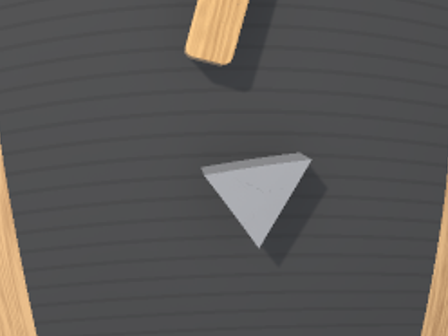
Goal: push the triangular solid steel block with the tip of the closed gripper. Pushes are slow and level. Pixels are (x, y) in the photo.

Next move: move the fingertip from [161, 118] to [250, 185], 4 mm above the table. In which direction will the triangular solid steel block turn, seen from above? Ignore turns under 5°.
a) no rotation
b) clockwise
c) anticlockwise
c
